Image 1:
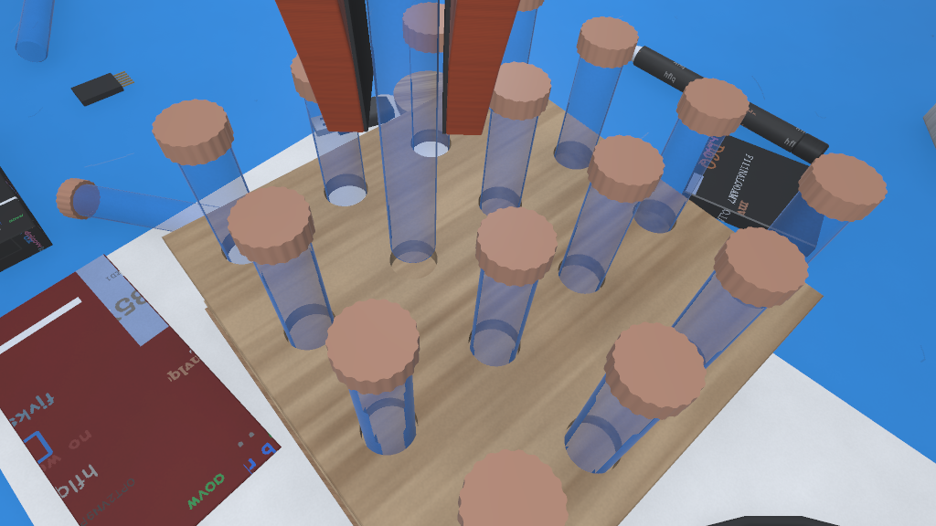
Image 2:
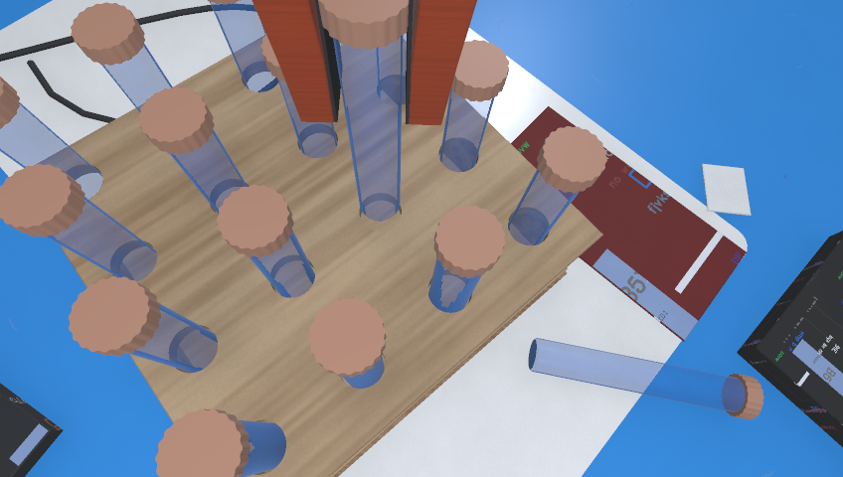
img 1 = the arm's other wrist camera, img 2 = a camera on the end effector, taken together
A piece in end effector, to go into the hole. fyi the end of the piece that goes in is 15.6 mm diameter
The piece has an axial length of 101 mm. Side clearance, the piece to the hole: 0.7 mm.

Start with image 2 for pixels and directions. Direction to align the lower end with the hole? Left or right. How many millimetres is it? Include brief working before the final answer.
Lower end at (379, 203), hole at (380, 211)
Gap along the axis ≈ 7.8 mm
Pushed straight in, it lands at (380, 211)
Its miss has a component of 0.0 px left
Scale that way ≈ 2.49 px/mm
Offset = 0.0 / 2.49 = 0.0 mm
So: 0.0 mm

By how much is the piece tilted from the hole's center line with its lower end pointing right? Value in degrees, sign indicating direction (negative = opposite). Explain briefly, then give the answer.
Lower end at (379, 203)
50 mm back along its center line: (374, 130)
If it were straight, that would be at (374, 130)
The difference has a component of 0.0 px left
At about 3.41 px/mm, that's 0.0 / 3.41 = 0.0 mm
Its rear end leans asin(0.0 / 50) = 0° that way
So: 0
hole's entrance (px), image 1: (413, 259)
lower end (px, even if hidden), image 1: (413, 246)
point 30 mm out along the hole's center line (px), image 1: (411, 203)
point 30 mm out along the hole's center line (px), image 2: (377, 176)
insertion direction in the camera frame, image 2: [-0.05, 0.36, 0.93]
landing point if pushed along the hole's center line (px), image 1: (413, 259)
